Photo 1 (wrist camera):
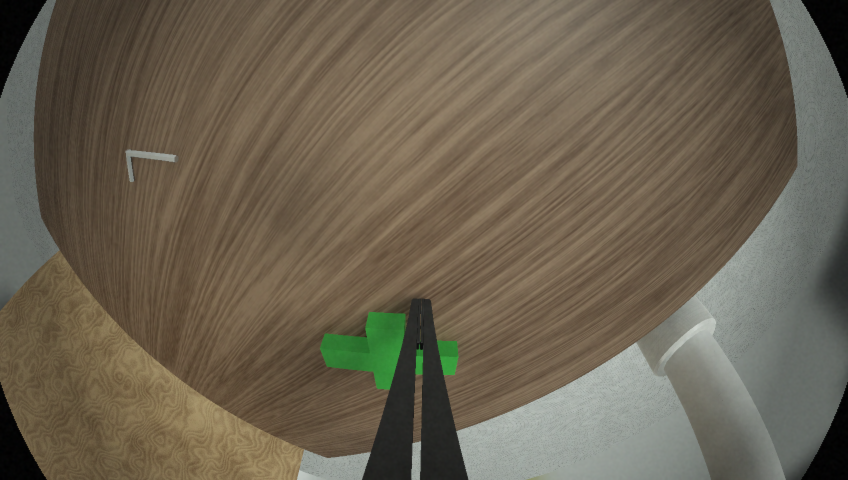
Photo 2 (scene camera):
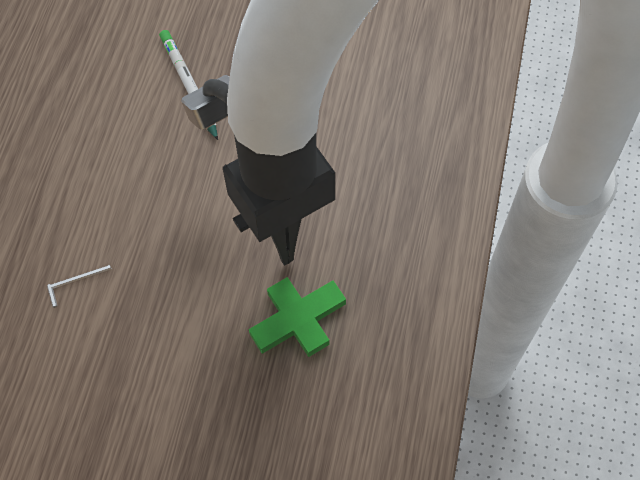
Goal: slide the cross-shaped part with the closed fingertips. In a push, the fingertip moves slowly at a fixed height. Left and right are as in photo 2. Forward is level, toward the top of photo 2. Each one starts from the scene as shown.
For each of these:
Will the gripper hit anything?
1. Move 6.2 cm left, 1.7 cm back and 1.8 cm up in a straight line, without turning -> No
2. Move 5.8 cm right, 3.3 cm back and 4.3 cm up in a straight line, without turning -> No
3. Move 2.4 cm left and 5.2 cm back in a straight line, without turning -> Yes
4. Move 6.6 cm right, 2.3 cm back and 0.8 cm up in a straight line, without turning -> No
